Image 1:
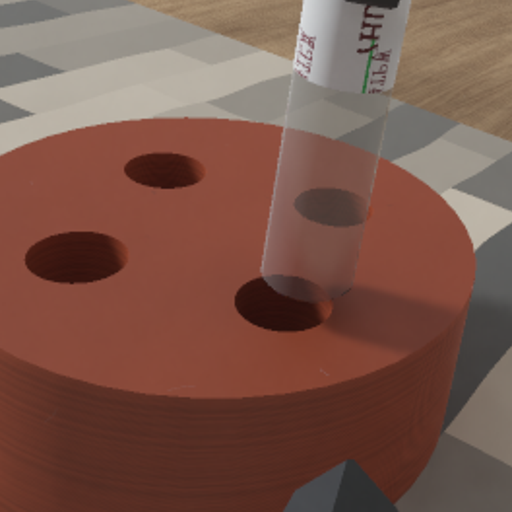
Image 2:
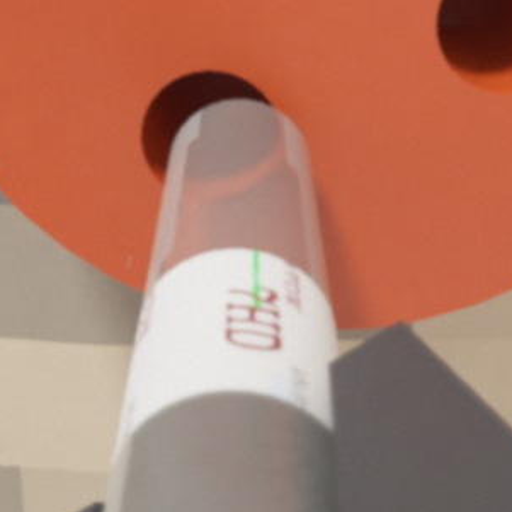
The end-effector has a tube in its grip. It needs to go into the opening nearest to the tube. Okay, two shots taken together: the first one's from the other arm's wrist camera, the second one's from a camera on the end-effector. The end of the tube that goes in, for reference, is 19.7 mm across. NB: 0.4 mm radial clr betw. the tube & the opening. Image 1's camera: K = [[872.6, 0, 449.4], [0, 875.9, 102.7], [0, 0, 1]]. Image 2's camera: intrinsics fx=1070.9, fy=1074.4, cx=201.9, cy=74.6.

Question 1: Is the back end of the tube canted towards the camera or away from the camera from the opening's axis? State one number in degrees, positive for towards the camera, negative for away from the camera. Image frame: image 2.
-1
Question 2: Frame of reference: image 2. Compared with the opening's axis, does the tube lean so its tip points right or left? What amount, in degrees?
1 deg left
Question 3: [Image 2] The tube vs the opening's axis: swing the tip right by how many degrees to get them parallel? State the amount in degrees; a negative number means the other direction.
1
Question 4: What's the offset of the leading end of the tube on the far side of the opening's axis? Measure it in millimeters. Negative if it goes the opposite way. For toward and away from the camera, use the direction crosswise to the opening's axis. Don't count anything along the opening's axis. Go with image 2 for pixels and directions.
2
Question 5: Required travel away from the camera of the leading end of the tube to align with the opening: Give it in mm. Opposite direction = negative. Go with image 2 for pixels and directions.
-2
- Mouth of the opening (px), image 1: (284, 302)
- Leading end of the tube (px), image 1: (307, 277)
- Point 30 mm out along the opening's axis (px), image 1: (301, 175)
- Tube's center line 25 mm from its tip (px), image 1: (326, 173)
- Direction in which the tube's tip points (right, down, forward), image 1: [-0.21, 0.92, 0.34]
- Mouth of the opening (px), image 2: (210, 138)
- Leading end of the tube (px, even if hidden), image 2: (239, 163)
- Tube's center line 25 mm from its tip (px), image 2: (238, 242)
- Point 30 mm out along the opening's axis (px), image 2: (197, 221)
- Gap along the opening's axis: 5 mm
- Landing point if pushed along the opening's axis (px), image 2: (240, 151)
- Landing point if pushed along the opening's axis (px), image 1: (304, 297)
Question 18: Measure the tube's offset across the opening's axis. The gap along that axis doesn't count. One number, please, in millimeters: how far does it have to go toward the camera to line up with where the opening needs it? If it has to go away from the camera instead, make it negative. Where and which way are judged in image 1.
+3 mm
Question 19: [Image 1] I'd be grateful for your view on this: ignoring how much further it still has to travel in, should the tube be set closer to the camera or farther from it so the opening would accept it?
closer
